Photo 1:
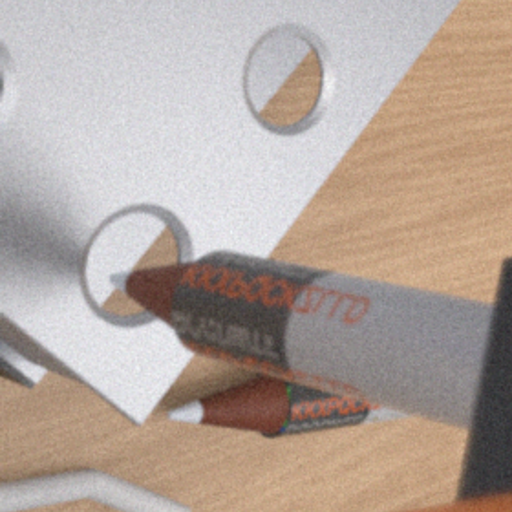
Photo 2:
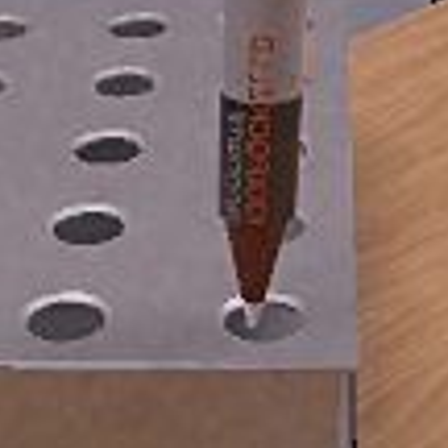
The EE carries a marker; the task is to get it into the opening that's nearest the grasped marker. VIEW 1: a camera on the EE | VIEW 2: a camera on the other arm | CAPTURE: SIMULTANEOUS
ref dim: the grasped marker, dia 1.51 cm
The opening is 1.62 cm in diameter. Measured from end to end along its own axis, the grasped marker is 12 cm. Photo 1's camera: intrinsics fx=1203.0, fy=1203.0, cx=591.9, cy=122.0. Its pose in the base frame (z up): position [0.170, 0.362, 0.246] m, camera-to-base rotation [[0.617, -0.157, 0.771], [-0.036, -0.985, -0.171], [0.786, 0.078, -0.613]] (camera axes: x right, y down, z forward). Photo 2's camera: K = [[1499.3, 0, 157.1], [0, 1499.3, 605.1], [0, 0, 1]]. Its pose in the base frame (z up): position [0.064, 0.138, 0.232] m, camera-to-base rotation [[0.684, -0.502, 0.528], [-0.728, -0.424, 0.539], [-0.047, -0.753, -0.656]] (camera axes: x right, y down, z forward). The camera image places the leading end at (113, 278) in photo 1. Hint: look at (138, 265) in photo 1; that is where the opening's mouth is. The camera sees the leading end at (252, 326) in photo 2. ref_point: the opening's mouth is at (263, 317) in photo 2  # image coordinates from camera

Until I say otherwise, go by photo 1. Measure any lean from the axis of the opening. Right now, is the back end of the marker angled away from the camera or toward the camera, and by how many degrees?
Away from the camera, 3 degrees

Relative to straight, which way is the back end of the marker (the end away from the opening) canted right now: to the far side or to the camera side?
Far side

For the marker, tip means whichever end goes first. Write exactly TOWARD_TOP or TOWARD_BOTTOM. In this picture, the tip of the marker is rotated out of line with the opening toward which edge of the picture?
TOWARD_BOTTOM

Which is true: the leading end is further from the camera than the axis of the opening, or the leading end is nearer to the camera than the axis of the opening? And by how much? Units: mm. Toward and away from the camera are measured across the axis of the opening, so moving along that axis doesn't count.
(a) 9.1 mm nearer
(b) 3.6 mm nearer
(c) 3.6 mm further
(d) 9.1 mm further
b

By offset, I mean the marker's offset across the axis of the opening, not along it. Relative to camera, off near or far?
Near
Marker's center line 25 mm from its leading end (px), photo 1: (218, 303)
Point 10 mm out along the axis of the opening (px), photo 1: (175, 275)
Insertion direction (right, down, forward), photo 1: [-0.79, -0.08, 0.61]
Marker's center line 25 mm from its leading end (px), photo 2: (256, 207)
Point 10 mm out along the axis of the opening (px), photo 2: (263, 272)
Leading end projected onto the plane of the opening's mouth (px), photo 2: (252, 327)
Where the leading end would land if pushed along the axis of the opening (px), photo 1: (112, 278)

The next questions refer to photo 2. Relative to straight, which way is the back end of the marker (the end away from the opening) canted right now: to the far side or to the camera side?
Far side

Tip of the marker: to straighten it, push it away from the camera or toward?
Away

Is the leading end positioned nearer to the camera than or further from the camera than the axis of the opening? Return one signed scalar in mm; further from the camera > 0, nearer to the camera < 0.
-4.0

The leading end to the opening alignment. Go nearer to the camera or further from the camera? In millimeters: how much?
4.0 mm further

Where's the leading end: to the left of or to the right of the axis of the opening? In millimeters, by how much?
2.3 mm left

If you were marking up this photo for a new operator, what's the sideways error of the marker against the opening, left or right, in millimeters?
Left, 2.3 mm
